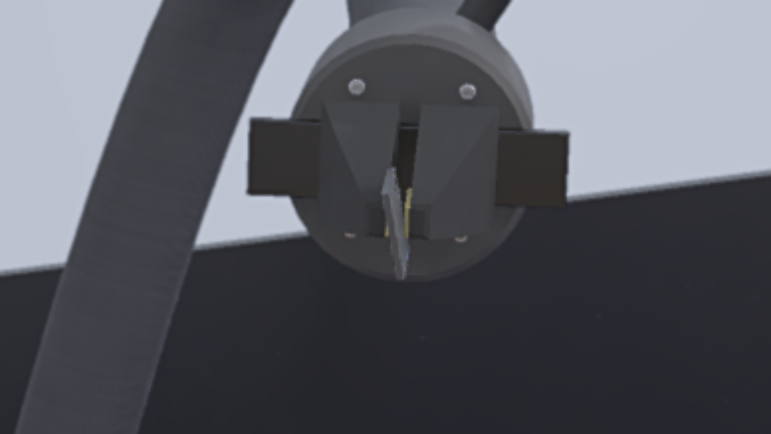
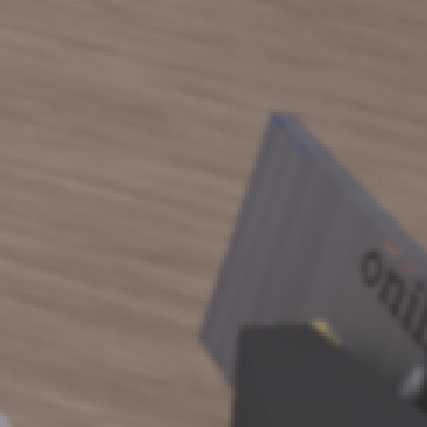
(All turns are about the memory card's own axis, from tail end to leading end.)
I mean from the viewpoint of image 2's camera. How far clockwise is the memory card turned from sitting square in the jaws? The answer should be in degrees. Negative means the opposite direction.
12

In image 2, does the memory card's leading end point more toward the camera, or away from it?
Away

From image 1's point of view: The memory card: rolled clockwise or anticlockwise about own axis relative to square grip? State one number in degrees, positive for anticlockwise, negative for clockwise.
12
